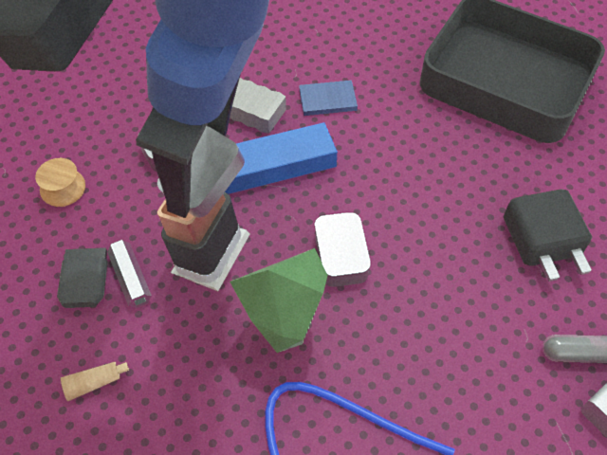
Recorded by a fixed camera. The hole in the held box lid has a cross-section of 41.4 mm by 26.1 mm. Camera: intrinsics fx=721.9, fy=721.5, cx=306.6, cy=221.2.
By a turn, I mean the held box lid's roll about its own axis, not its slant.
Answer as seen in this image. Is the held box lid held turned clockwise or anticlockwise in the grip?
clockwise
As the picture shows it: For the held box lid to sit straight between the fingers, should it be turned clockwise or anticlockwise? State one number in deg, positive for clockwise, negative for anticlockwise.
-17.2
